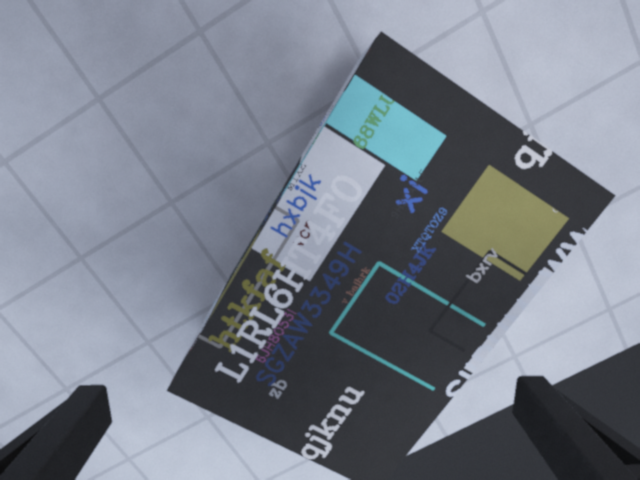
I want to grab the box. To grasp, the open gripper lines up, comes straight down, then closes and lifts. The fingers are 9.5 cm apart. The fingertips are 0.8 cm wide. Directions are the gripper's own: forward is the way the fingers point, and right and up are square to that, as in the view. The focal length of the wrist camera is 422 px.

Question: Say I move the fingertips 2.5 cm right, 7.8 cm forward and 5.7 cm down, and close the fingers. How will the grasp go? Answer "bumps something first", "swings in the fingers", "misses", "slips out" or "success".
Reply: slips out

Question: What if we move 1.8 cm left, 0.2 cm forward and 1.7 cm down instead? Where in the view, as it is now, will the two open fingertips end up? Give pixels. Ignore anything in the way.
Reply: (50, 455) and (430, 446)

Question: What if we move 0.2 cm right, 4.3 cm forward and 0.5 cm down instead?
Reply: (175, 334) and (457, 329)
